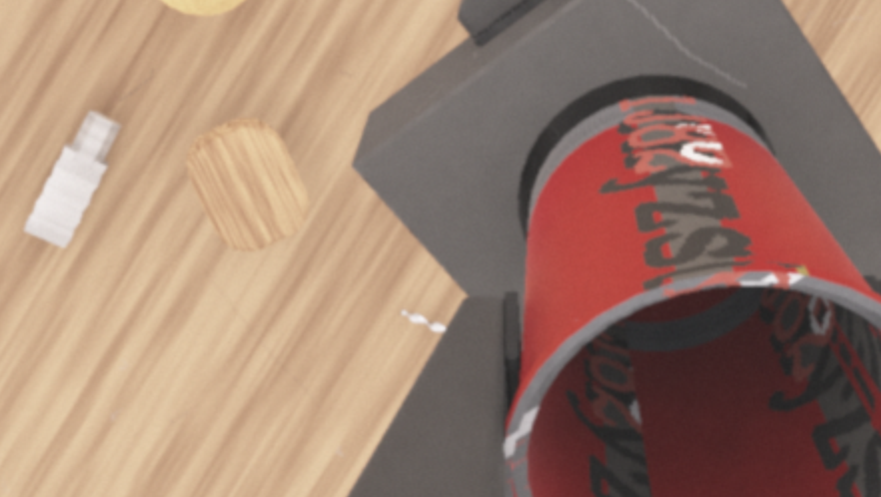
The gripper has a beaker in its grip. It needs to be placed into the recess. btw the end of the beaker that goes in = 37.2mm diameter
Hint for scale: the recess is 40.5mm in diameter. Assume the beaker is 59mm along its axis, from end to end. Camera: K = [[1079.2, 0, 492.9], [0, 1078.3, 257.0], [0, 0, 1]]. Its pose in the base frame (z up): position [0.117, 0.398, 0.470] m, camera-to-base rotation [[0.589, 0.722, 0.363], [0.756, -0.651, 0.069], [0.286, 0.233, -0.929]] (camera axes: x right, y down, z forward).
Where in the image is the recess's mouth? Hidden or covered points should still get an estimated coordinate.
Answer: (648, 200)
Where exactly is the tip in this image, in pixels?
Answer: (655, 216)
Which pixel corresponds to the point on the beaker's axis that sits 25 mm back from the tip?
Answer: (680, 300)
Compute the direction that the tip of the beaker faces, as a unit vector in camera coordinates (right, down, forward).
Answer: [0.01, -0.46, 0.89]
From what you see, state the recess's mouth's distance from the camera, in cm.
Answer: 16.9 cm
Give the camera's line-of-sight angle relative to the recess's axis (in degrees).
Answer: 25
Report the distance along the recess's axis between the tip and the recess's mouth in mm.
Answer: 8.7 mm
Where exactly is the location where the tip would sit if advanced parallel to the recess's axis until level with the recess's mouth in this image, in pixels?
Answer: (648, 192)
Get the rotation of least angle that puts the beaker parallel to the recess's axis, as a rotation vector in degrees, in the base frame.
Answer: [0, 0, 0]
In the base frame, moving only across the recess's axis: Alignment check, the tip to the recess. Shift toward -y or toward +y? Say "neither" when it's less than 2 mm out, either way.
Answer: neither
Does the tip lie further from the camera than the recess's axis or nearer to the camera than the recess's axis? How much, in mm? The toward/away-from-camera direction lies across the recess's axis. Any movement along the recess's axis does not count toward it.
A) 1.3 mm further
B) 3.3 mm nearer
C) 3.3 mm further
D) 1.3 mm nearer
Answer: D
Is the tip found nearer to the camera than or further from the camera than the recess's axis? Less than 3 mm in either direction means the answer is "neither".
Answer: neither
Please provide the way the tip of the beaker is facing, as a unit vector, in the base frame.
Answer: [0.00, 0.37, -0.93]
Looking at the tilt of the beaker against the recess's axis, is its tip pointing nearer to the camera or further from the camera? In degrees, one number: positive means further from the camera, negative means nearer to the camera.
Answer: 0
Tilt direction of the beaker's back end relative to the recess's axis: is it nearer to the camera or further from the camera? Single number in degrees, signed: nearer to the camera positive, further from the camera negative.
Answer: 0
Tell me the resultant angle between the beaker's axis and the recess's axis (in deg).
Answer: 0
